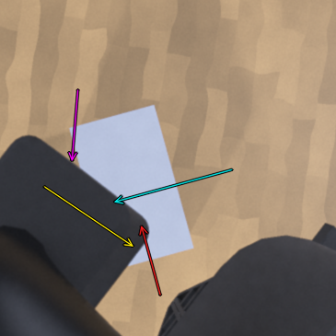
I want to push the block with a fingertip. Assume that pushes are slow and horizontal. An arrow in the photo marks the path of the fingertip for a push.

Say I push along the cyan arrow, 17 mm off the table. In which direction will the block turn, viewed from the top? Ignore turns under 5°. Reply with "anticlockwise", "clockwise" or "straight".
clockwise
